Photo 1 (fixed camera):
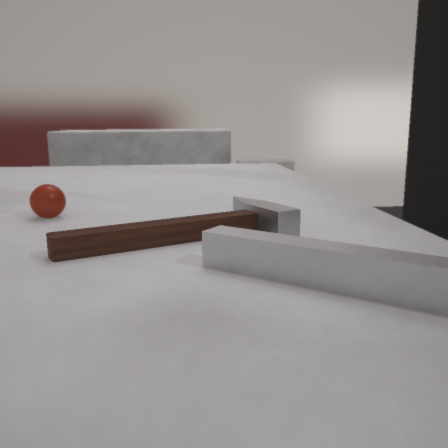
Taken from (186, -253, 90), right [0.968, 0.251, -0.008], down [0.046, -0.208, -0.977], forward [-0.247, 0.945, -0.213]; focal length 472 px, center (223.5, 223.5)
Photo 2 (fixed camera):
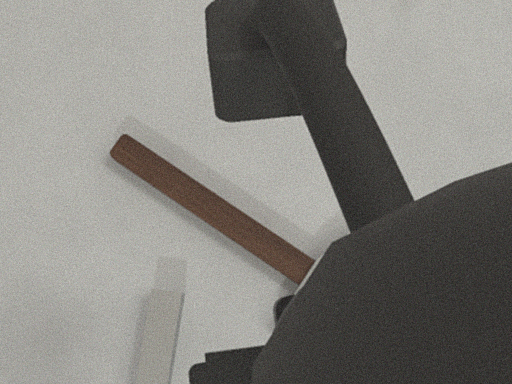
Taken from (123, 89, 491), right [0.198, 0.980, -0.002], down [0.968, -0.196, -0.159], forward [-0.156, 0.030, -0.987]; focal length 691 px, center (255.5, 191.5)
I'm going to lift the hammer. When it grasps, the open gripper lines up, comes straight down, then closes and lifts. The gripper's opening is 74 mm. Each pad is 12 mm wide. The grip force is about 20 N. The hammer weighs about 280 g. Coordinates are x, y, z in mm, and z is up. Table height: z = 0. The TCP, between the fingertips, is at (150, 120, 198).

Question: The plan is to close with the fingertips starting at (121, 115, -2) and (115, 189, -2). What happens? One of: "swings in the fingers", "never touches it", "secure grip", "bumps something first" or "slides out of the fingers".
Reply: bumps something first
